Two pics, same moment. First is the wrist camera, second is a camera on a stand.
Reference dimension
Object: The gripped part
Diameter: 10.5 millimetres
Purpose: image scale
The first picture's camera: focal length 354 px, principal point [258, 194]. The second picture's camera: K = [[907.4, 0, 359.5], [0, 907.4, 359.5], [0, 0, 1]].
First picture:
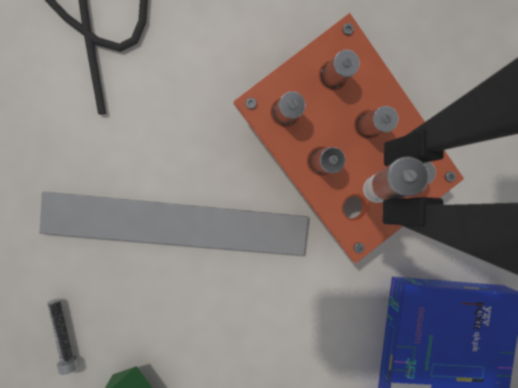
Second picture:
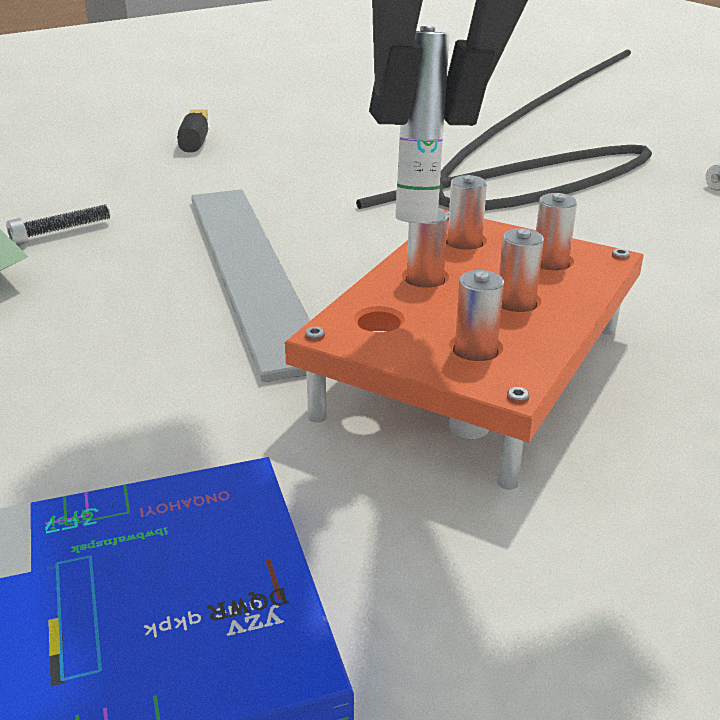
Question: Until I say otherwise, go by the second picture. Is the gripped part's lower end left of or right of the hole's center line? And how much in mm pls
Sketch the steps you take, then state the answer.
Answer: Tip at [416, 219], hole at [379, 318]
Gap along the axis ≈ 25.7 mm
Pushed straight in, it lands at [412, 309]
Its miss has a component of 33.4 px right
Scale that way ≈ 3.82 px/mm
Offset = 33.4 / 3.82 = 8.7 mm
Answer: 8.7 mm right

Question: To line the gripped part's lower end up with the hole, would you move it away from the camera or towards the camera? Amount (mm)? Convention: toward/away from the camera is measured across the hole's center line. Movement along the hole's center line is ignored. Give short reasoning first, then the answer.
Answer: The second picture: tip at [416, 219], hole at [379, 318]
The first picture: tip at [376, 189], hole at [355, 208]
Let g be the gap along the axis, d the offset away from the second picture's camera, and s the offset to the right in the second picture
s ≈ 8.8 mm
In the second picture it looks 24.8 mm out along the axis: 0.86 g + 0.51 d - 0.01 s = 24.8
In the first picture it looks 5.2 mm out along the axis: 0.35 g - 0.93 d + 0.13 s = 5.2
Solving: g = 25.8 mm, d = 5.3 mm
Answer: 5.3 mm towards

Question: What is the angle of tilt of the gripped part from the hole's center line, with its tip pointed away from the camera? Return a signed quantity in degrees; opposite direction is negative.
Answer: -15

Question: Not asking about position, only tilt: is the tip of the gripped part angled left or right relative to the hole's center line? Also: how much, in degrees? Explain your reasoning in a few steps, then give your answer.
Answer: Tip at [416, 219]
30 mm back along its center line: [423, 94]
If it were straight, that would be at [420, 99]
The difference has a component of 3.5 px right
At about 4.26 px/mm, that's 3.5 / 4.26 = 0.8 mm
Its rear end leans asin(0.8 / 30) = 2° that way, so its tip points left
Answer: 2° left

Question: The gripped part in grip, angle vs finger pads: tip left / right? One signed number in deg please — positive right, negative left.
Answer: 0
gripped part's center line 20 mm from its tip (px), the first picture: [388, 184]
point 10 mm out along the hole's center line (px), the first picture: [364, 210]
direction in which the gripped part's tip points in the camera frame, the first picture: [0.14, 0.06, 0.99]
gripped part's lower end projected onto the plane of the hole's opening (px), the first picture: [353, 186]

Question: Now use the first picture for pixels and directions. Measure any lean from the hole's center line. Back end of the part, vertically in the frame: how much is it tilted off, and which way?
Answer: 5°, up

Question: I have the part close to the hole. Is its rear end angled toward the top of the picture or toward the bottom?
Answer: Top

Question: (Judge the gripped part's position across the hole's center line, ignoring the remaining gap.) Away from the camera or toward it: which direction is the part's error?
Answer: Toward the camera.

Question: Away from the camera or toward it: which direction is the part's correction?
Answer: Away from the camera.
